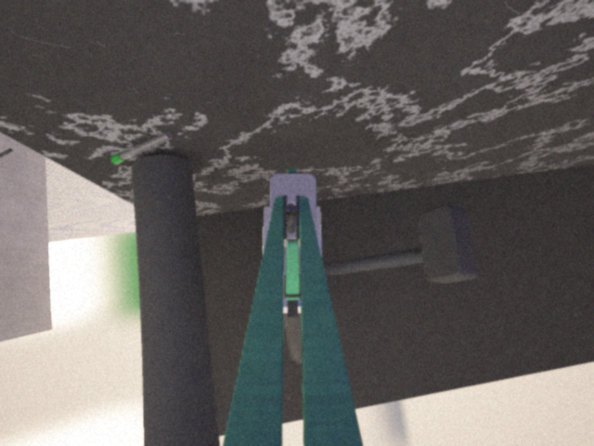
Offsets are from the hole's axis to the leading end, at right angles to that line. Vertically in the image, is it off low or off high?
Low
